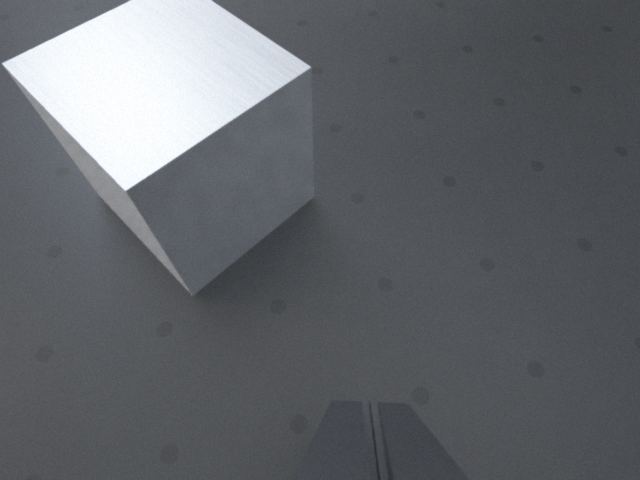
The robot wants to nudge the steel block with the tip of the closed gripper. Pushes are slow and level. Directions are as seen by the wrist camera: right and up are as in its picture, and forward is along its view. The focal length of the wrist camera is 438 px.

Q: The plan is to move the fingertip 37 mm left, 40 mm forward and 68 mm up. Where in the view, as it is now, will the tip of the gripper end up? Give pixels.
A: [235, 139]

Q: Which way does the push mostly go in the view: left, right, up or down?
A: up

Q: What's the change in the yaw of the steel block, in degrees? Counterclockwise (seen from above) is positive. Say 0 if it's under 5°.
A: 8
